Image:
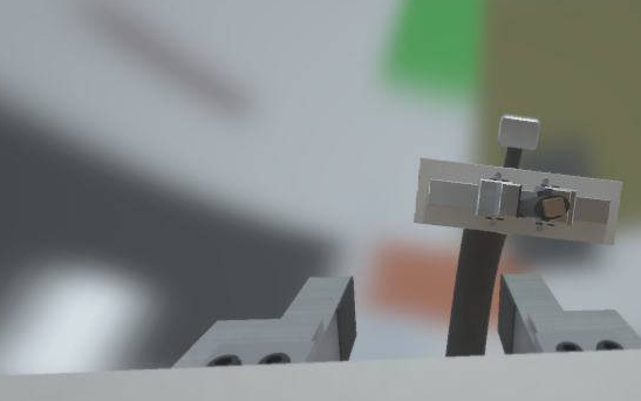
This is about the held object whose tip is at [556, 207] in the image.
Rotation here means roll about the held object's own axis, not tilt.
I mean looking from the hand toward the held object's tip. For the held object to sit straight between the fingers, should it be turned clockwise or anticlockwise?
Anticlockwise
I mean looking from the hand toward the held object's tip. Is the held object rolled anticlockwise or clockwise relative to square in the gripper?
Clockwise
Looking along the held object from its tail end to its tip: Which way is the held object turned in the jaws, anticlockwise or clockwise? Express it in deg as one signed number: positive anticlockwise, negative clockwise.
-17
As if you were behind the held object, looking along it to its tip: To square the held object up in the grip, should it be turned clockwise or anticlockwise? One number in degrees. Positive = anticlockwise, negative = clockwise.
17
